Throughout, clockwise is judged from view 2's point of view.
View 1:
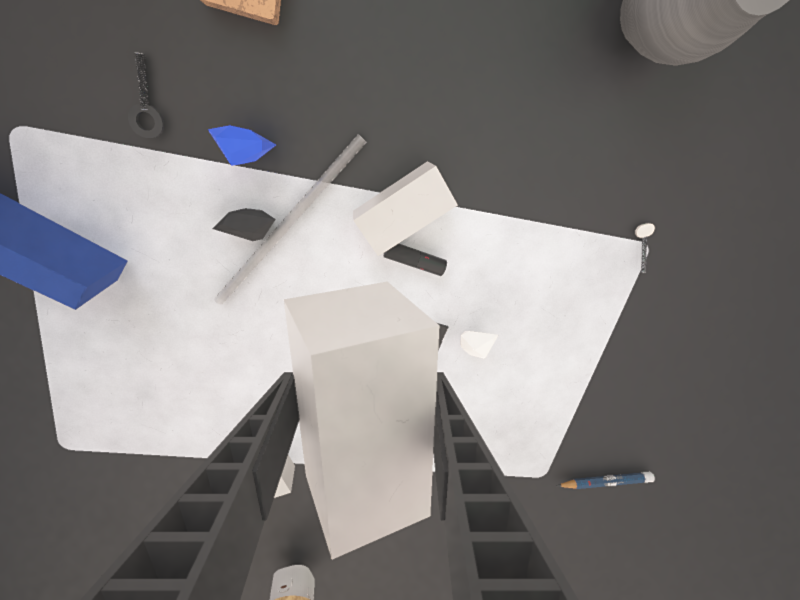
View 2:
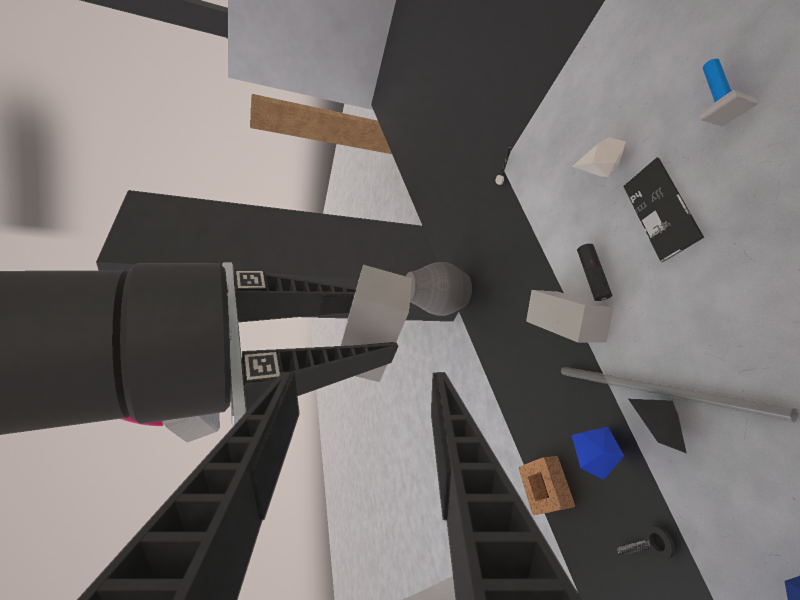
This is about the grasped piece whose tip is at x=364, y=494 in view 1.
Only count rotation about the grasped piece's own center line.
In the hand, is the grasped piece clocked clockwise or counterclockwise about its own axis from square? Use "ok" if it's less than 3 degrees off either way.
Clockwise
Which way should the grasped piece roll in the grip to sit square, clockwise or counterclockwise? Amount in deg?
Counterclockwise, 25 degrees
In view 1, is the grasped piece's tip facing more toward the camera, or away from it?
Away
